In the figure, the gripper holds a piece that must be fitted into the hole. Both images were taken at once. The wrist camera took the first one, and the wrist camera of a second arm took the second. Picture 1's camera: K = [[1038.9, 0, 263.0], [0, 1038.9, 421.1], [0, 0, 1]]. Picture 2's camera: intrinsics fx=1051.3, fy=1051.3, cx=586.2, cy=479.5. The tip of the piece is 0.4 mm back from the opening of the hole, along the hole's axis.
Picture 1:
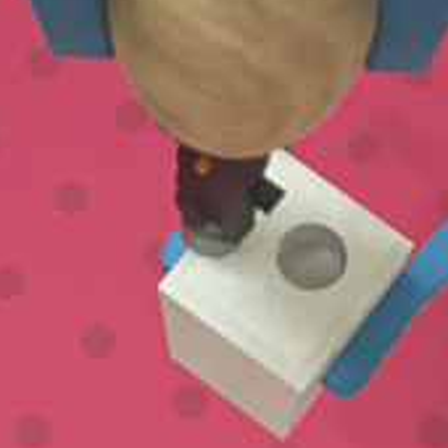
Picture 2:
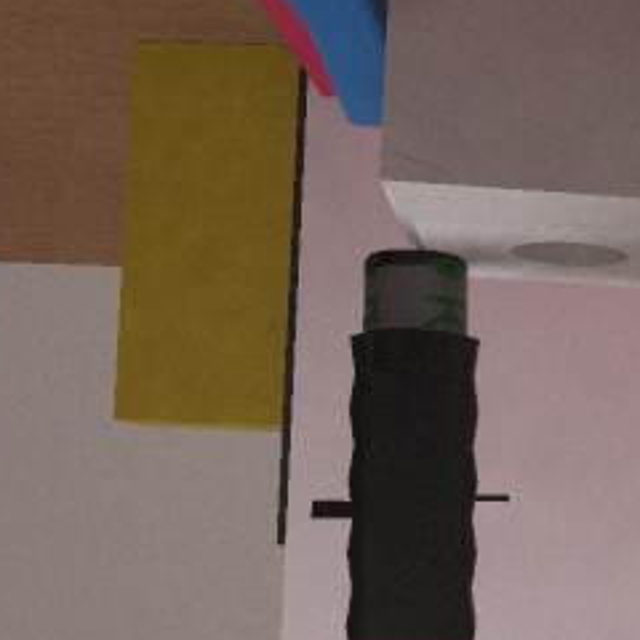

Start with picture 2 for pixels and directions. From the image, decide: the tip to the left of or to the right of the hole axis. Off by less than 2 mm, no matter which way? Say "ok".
Left
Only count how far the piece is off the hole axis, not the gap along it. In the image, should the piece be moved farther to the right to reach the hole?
Yes
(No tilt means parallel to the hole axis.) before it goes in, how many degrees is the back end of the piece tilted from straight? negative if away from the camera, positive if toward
+2°
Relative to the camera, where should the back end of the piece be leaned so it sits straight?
Away from the camera
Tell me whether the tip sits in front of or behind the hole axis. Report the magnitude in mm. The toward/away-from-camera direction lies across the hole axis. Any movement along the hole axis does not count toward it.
5 mm behind
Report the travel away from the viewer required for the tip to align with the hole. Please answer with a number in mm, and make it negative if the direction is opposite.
-5
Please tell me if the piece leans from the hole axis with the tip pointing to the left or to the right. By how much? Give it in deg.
2° left
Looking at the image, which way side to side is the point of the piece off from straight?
Left
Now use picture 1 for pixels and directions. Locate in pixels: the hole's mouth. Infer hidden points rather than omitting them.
(311, 256)
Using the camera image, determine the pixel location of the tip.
(212, 227)
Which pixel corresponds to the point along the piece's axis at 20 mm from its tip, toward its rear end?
(221, 160)
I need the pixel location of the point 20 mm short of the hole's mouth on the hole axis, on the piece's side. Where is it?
(327, 195)
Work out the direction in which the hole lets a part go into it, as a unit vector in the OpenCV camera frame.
[-0.04, 0.18, 0.98]
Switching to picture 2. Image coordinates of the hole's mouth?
(569, 254)
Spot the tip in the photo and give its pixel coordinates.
(416, 260)
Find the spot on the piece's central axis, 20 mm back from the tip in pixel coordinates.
(413, 503)
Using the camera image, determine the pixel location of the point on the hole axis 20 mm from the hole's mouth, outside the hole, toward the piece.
(556, 508)
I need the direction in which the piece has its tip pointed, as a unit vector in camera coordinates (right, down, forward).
[0.01, -1.00, 0.03]
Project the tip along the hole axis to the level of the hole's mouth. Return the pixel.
(416, 256)
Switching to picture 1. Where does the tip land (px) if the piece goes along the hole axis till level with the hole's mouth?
(212, 228)
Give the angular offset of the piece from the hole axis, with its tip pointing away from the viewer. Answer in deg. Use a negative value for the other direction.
-1
